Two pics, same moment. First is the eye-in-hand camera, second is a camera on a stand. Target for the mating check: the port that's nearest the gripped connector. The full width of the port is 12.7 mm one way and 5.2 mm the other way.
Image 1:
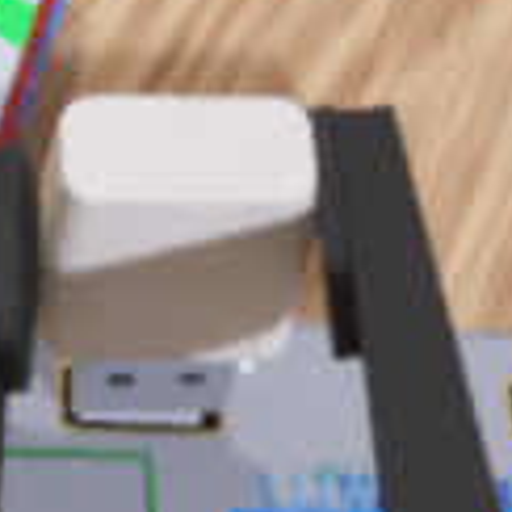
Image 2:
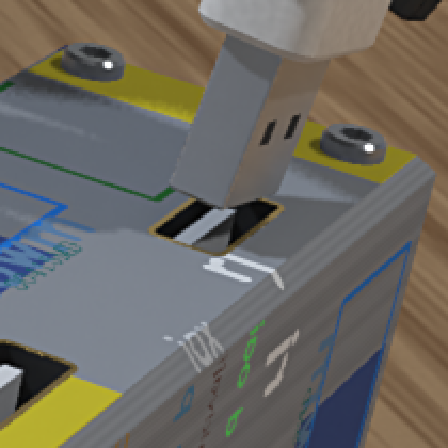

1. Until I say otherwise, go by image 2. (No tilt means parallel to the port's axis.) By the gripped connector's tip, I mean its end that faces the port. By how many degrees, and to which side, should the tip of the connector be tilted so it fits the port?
8° to the right
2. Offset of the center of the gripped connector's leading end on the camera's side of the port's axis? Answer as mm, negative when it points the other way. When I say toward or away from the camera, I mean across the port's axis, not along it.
0.0
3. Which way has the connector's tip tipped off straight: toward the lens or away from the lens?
Toward the lens, by 8°.
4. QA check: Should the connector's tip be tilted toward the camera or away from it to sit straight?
The tip should be tilted 8° away from the camera.
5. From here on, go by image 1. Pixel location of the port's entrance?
(142, 398)
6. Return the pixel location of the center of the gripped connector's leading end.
(148, 388)
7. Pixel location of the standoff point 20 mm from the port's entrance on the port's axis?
(213, 289)
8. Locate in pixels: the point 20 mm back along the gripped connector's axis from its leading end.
(171, 249)
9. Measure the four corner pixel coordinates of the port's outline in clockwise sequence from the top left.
(61, 364), (216, 370), (222, 431), (63, 426)
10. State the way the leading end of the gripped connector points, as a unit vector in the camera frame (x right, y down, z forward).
[-0.09, 0.56, 0.83]
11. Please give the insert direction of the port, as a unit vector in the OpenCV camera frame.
[-0.26, 0.47, 0.84]
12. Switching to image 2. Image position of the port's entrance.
(217, 219)
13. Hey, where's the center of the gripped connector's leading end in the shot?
(223, 191)
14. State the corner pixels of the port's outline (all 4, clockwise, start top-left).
(151, 232), (216, 185), (281, 206), (218, 255)
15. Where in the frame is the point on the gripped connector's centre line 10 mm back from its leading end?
(274, 61)
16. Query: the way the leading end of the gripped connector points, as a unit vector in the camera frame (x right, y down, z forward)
[-0.30, 0.88, 0.36]
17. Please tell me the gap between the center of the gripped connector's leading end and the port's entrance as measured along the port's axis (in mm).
2.2
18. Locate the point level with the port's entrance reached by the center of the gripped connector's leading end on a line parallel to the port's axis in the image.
(216, 219)
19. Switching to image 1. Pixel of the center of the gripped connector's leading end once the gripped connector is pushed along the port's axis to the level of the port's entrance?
(142, 398)
